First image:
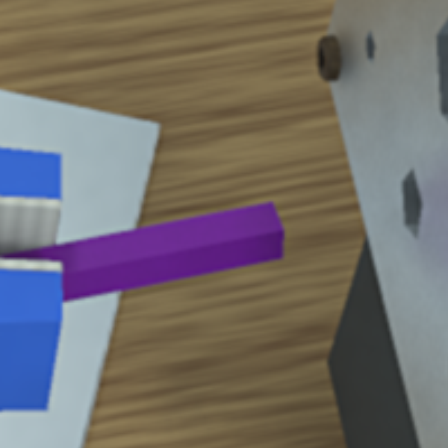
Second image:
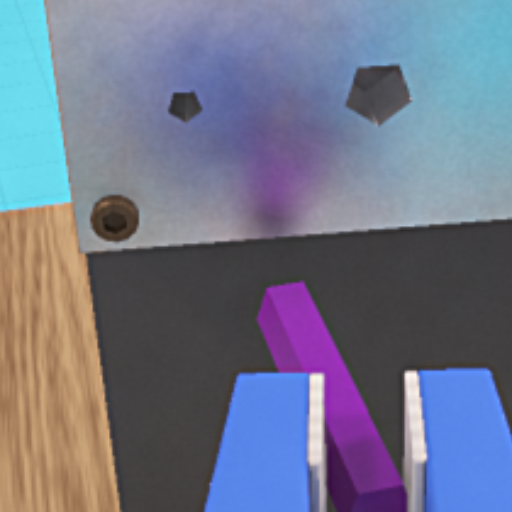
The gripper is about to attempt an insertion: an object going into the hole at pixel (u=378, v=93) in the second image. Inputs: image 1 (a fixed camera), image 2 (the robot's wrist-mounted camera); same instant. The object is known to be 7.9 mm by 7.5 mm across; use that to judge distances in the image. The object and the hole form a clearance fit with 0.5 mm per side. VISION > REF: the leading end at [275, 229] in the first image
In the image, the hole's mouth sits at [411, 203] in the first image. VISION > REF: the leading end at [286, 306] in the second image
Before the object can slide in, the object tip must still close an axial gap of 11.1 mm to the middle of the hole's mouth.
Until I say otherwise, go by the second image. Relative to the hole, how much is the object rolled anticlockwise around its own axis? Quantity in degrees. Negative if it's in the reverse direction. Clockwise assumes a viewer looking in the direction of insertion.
0

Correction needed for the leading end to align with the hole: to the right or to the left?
Right

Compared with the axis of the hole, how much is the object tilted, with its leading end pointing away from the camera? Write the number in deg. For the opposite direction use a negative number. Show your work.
Leading end at [286, 306]
30 mm back along its center line: [350, 447]
If it were straight, that would be at [310, 450]
The difference has a component of 9.9 px further from the camera
At about 7.13 px/mm, that's 9.9 / 7.13 = 1.4 mm
Its tail end leans asin(1.4 / 30) = 3° that way, so its leading end points nearer to the camera
So: -3

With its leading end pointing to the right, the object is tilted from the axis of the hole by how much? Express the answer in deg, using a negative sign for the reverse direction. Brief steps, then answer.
Leading end at [286, 306]
30 mm back along its center line: [350, 447]
If it were straight, that would be at [310, 450]
The difference has a component of 38.5 px to the right
At about 9.05 px/mm, that's 38.5 / 9.05 = 4.3 mm
Its tail end leans asin(4.3 / 30) = 8° that way, so its leading end points to the left
So: -8

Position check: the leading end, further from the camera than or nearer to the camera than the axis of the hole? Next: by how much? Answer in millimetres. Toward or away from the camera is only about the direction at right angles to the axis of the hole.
Further, 21.0 mm

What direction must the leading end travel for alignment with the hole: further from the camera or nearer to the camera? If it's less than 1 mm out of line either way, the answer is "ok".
Nearer
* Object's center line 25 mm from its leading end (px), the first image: [99, 265]
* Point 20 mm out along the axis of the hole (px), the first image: [254, 213]
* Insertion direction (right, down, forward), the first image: [0.99, -0.06, 0.08]
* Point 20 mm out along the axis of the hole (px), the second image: [405, 157]
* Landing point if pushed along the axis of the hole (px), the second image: [278, 264]
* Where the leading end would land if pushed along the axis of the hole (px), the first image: [354, 225]
